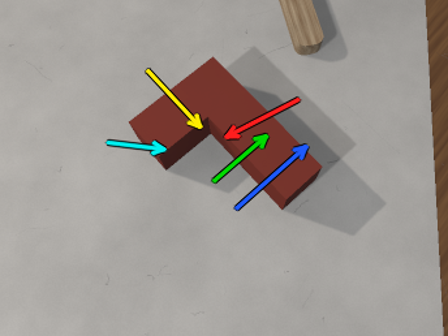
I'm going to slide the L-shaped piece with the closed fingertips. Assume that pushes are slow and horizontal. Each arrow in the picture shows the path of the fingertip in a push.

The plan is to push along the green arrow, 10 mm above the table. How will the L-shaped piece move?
It slides, and turns counterclockwise by about 20° (seen from above).
